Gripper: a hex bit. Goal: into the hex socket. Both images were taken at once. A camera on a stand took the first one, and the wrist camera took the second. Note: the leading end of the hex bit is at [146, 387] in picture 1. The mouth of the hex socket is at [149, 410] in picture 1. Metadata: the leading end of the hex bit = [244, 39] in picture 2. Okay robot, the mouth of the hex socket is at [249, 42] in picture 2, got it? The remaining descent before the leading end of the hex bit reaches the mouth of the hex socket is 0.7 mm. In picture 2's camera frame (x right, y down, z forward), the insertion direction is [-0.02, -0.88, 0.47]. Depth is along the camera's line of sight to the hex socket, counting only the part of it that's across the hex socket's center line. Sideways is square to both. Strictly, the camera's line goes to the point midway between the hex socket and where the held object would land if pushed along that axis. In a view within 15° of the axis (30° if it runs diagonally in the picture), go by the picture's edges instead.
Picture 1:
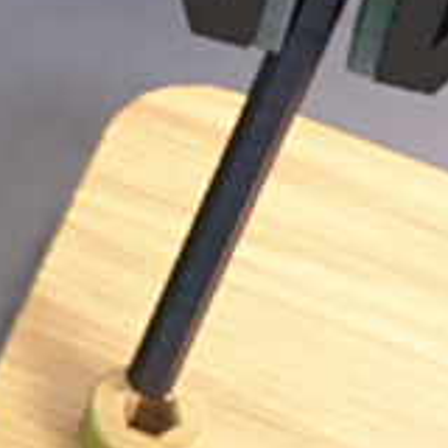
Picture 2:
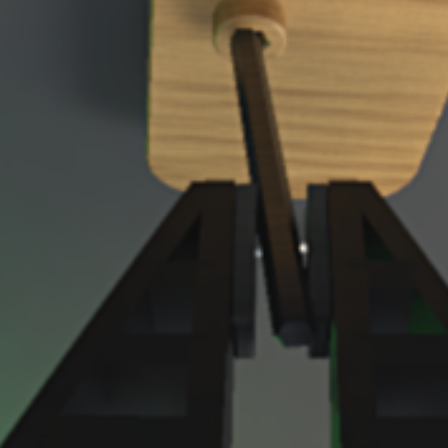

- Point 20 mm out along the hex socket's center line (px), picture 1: [201, 263]
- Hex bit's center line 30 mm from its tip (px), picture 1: [282, 81]
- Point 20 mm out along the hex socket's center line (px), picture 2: [250, 169]
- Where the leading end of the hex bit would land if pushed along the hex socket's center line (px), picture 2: [244, 34]
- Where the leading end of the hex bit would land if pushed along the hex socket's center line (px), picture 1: [145, 392]
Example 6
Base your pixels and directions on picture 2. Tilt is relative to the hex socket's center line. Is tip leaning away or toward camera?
away
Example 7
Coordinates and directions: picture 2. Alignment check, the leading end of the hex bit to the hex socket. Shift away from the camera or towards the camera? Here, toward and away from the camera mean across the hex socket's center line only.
Away
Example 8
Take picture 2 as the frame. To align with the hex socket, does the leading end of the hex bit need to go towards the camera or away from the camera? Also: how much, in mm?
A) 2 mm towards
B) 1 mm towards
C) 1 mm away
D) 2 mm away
D
